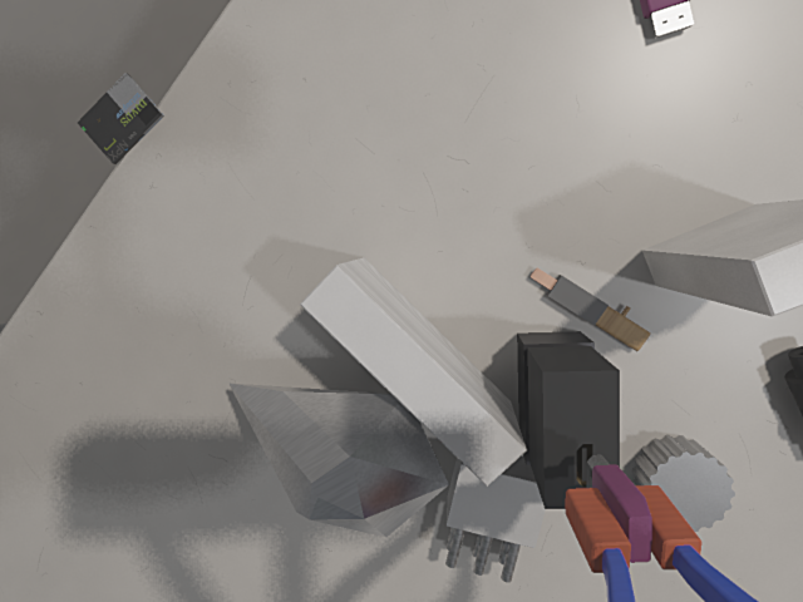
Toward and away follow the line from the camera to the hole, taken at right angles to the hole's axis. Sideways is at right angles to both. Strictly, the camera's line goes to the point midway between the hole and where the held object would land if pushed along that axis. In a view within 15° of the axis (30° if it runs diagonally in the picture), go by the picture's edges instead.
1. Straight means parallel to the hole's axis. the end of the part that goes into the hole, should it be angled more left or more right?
right

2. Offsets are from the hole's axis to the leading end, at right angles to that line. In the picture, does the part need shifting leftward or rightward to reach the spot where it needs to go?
It needs shifting leftward.

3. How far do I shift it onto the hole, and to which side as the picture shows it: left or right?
1 mm to the left

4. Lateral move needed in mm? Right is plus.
-1 mm

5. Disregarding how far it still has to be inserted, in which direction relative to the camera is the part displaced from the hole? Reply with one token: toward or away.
toward

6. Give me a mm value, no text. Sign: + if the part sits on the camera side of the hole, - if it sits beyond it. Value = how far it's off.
2

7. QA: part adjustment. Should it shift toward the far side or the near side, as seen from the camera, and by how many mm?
Far side, 2 mm

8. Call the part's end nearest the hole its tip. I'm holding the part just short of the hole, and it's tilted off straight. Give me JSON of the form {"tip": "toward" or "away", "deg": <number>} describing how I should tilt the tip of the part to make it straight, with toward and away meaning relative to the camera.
{"tip": "away", "deg": 4}
